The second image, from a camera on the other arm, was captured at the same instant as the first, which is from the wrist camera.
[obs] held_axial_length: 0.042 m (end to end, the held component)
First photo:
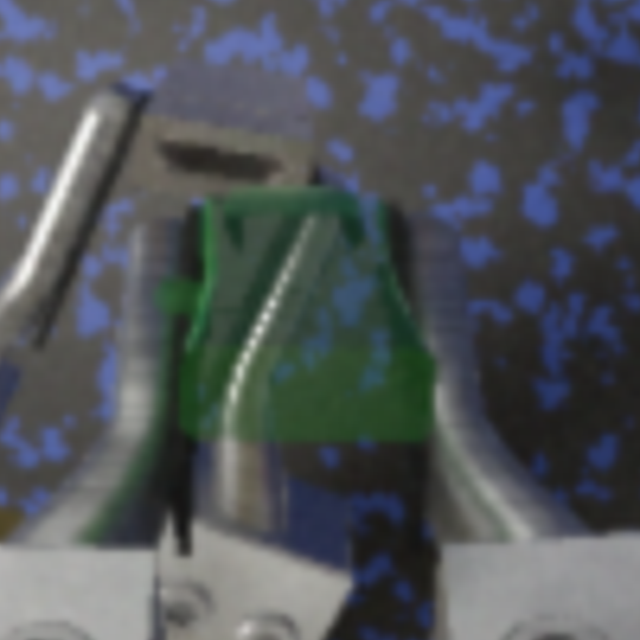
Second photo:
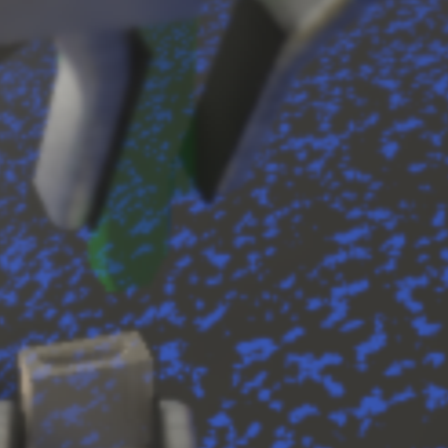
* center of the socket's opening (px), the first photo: [221, 164]
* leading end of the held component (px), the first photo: [290, 191]
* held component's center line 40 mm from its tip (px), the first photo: [307, 382]
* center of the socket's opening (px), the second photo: [85, 354]
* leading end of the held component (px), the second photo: [131, 287]
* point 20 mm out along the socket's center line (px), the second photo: [80, 187]
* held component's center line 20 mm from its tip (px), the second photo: [137, 112]
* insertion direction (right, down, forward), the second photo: [0.02, 0.93, 0.37]
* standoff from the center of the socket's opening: 8 mm
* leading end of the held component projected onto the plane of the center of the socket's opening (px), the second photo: [131, 346]
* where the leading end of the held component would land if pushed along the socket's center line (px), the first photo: [290, 173]
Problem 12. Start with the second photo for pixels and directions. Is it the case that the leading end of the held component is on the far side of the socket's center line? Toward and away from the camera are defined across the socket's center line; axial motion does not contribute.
yes
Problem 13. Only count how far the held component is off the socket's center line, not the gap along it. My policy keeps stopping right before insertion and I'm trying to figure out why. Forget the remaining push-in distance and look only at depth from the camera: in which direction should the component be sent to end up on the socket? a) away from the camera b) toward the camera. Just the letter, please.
b
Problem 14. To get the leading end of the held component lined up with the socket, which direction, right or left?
left
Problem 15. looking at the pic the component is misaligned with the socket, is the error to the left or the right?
to the right
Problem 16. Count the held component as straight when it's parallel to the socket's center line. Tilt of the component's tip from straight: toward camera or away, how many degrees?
Away, 2°
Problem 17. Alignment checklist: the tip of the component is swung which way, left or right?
left
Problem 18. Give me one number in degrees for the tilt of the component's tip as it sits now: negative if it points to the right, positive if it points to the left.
+2°
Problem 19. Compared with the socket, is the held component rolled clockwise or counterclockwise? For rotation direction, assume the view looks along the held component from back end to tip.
counterclockwise
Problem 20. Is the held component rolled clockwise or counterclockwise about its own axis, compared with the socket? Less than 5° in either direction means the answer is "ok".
counterclockwise
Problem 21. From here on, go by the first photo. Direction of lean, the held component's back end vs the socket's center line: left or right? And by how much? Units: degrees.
right, 1°
